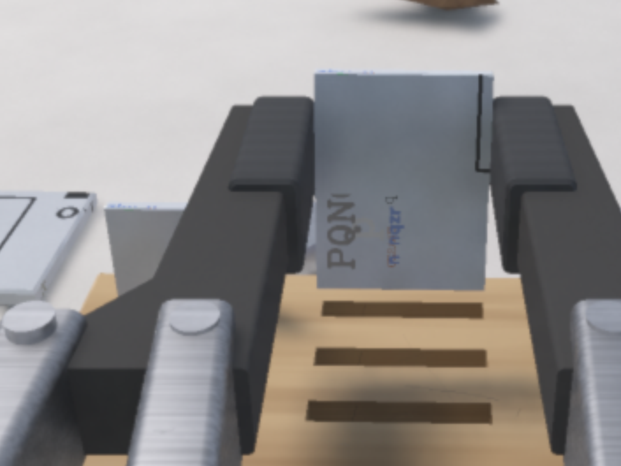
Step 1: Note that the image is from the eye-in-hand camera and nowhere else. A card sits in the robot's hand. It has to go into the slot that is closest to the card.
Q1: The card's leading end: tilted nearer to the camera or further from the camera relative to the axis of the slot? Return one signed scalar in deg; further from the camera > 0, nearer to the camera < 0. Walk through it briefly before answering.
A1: Leading end at (400, 287)
30 mm back along its center line: (403, 85)
If it were straight, that would be at (400, 98)
The difference has a component of 15.5 px further from the camera
At about 3.21 px/mm, that's 15.5 / 3.21 = 4.8 mm
Its top leans asin(4.8 / 30) = 9° that way, so its leading end points nearer to the camera
=> -9

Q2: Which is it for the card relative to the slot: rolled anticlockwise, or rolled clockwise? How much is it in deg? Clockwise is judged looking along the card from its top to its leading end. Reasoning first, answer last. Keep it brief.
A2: Across its leading end, its midline runs from (317, 286) to (484, 288)
Matched to the slot, that would run from (317, 285) to (484, 289)
So it's rolled about 1° anticlockwise
=> 1° anticlockwise

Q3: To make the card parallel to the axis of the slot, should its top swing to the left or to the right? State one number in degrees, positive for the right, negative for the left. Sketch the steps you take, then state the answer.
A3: Leading end at (400, 287)
30 mm back along its center line: (403, 85)
If it were straight, that would be at (400, 98)
The difference has a component of 3.3 px to the right
At about 7.56 px/mm, that's 3.3 / 7.56 = 0.4 mm
Its top leans asin(0.4 / 30) = 1° that way, so its leading end points to the left
=> -1

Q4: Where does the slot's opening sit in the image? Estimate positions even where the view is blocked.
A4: (400, 357)

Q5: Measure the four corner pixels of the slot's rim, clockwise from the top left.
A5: (315, 347), (486, 349), (488, 367), (313, 365)

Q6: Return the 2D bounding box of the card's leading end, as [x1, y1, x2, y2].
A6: [316, 282, 484, 291]

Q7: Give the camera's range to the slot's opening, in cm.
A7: 15.6 cm

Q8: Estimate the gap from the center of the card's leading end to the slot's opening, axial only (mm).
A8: 13.8

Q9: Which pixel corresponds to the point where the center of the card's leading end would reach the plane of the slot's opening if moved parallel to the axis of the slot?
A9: (400, 362)
